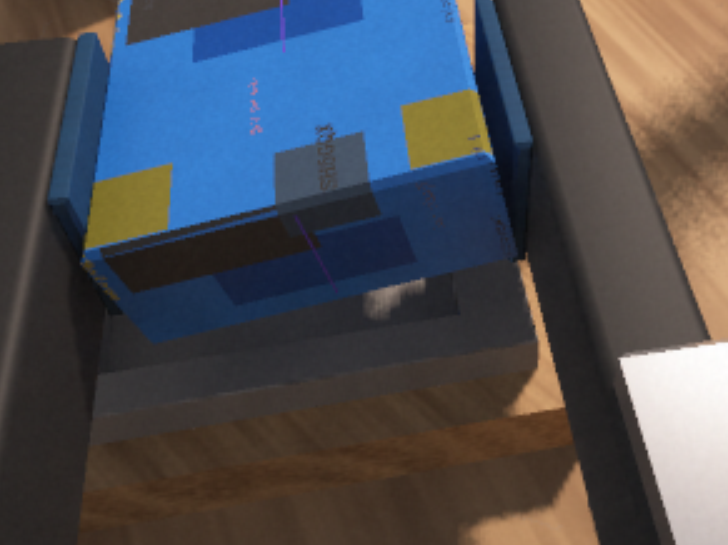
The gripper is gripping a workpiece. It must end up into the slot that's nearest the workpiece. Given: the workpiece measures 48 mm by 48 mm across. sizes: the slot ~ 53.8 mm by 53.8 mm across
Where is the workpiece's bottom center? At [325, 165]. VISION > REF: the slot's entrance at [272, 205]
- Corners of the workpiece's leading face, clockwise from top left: [179, 95], [456, 25], [511, 255], [162, 340]
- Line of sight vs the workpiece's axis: 45°
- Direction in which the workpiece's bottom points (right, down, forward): [0.18, 0.62, 0.76]
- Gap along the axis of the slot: 17.8 mm
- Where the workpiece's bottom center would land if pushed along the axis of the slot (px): [342, 240]
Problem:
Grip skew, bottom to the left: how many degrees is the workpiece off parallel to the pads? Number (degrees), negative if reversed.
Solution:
-10
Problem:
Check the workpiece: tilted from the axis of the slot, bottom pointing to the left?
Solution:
No
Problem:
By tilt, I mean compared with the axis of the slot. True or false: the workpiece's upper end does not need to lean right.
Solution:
false
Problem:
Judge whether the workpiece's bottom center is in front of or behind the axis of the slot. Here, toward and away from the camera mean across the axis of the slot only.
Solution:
In front
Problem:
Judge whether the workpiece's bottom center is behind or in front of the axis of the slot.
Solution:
In front
